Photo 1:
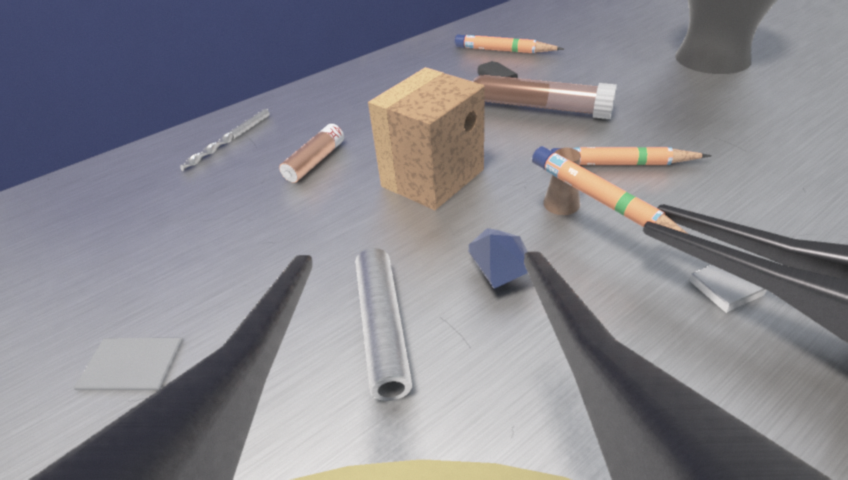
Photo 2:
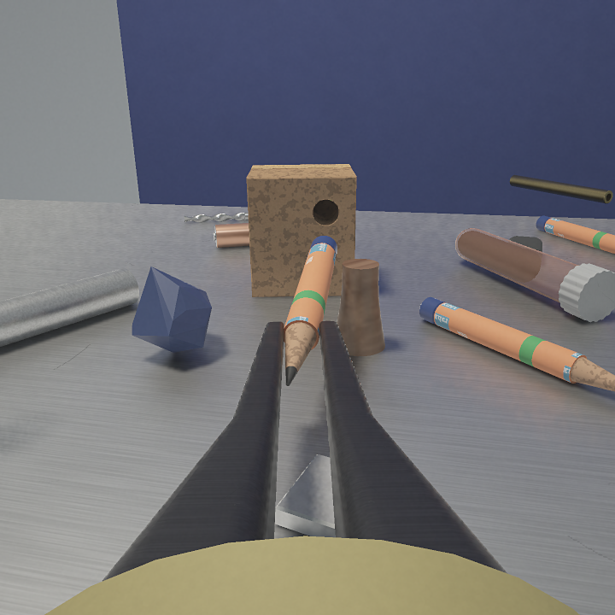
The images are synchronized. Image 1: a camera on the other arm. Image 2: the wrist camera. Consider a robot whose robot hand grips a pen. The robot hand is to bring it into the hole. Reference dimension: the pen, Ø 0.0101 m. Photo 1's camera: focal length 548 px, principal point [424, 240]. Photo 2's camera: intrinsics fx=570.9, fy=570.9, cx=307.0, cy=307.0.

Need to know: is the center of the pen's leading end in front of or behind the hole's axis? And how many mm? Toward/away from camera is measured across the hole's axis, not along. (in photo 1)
Behind, 0.5 mm
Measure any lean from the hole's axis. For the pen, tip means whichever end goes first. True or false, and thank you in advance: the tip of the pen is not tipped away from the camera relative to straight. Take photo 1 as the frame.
False
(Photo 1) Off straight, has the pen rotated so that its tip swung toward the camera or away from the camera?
Away from the camera
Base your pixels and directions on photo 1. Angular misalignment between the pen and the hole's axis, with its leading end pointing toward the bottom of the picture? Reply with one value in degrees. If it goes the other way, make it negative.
-9
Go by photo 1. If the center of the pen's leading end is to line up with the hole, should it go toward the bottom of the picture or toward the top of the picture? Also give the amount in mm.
Up, 4.9 mm
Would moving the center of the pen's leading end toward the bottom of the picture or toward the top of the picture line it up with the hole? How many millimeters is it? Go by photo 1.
Up, 4.9 mm
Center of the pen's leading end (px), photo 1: [536, 154]
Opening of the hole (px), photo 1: [470, 121]
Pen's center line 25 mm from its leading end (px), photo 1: [576, 176]
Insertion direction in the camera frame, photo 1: [-0.77, -0.38, 0.51]
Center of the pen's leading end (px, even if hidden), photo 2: [324, 247]
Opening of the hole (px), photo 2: [325, 212]
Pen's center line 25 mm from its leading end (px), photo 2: [317, 272]
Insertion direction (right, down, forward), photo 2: [-0.02, -0.36, 0.93]
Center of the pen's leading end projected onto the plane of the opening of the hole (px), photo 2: [320, 222]
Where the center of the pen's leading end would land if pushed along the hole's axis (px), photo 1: [468, 130]
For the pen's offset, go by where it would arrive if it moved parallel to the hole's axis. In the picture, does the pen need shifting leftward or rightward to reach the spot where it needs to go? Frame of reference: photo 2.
It needs shifting rightward.
